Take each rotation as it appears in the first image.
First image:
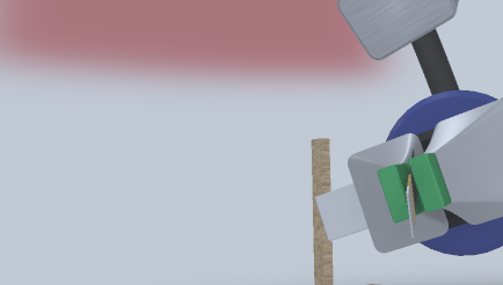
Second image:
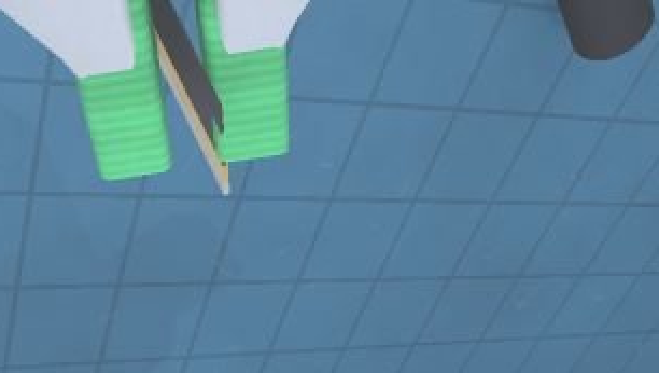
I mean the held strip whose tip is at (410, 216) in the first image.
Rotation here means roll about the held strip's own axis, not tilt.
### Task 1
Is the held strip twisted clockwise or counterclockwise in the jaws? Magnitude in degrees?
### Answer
Clockwise, 19°
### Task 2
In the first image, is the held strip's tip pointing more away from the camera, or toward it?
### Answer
Toward
